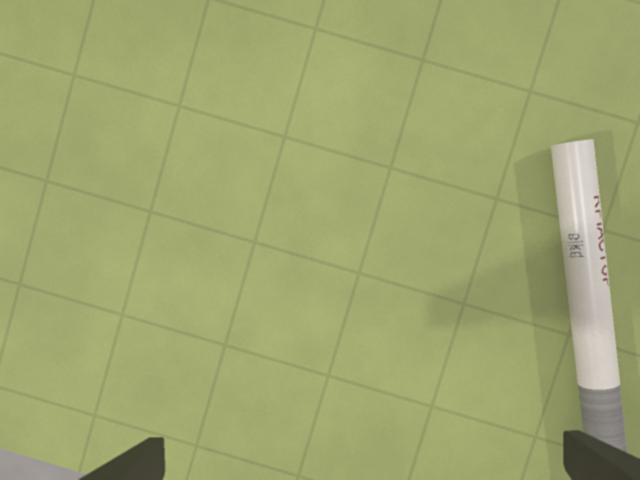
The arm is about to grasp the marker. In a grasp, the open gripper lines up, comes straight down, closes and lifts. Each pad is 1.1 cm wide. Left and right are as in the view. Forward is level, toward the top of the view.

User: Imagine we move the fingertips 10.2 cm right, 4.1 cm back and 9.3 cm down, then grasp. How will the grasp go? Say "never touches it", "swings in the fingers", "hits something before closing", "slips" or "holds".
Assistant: holds
